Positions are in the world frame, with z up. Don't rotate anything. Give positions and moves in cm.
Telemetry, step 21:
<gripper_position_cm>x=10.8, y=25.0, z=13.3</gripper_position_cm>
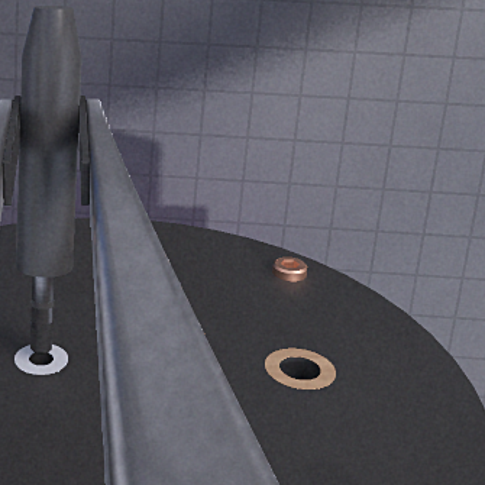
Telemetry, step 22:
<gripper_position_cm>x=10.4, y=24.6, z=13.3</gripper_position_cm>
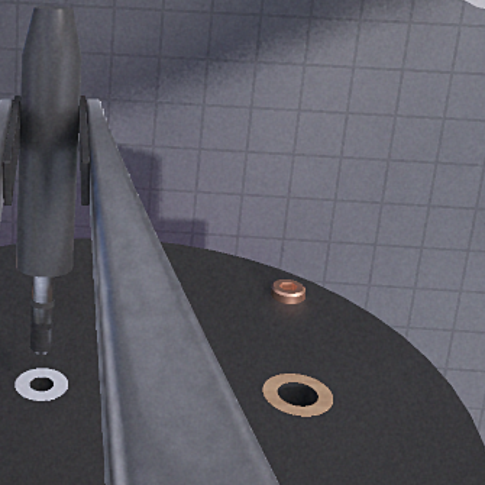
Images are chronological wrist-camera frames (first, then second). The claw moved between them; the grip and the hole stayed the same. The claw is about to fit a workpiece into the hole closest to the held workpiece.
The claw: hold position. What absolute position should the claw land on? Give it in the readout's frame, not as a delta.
x=10.4, y=24.6, z=13.3
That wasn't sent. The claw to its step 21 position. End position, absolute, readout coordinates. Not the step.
x=10.8, y=25.0, z=13.3
